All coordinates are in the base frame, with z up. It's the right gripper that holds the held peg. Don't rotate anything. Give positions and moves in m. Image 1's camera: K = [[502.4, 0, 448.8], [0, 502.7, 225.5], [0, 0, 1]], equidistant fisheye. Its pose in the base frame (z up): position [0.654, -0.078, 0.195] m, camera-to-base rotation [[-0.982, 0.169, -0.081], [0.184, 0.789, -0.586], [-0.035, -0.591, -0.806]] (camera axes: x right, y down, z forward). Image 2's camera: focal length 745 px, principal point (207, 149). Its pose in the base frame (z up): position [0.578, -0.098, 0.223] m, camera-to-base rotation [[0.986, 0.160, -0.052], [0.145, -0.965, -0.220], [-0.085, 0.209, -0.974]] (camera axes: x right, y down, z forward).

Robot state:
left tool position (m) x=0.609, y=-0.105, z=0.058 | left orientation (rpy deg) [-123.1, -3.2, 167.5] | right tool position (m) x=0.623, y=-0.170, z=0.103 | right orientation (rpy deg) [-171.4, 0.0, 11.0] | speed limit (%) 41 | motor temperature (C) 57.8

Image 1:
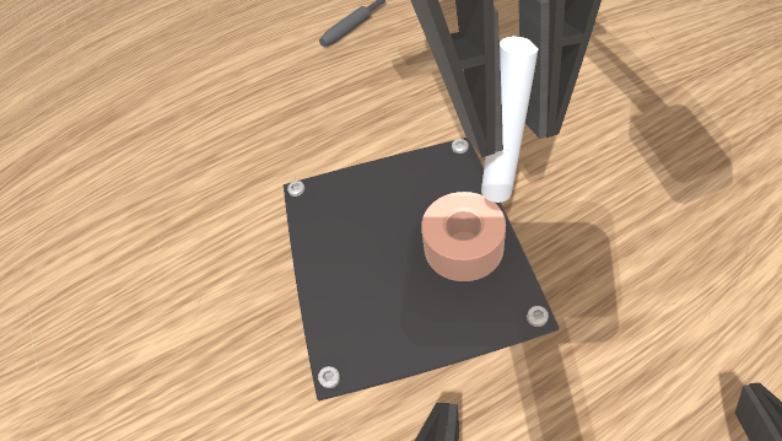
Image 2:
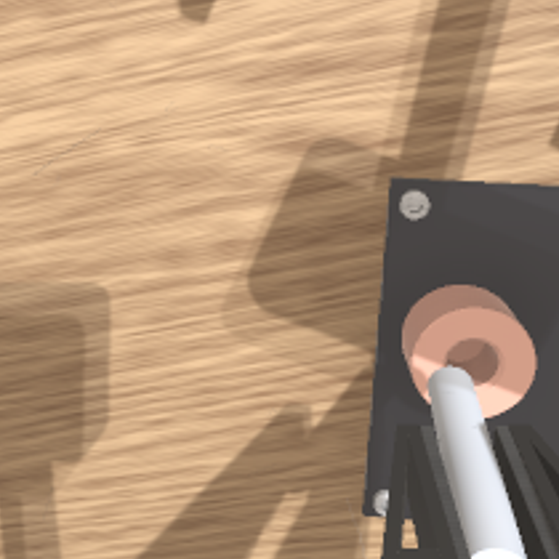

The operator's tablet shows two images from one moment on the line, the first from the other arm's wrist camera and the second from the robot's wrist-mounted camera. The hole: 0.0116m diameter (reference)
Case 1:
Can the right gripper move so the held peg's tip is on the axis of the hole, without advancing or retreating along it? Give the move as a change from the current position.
x=0.010, y=-0.002, z=0.000
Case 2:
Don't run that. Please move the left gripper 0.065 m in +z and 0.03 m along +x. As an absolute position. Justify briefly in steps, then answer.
Now at x=0.609, y=-0.105, z=0.058
Move by x=0.030, y=0.000, z=0.065
x: 0.609 + 0.030 = 0.639
y: -0.105 + 0.000 = -0.105
z: 0.058 + 0.065 = 0.123
Answer: x=0.639, y=-0.105, z=0.123
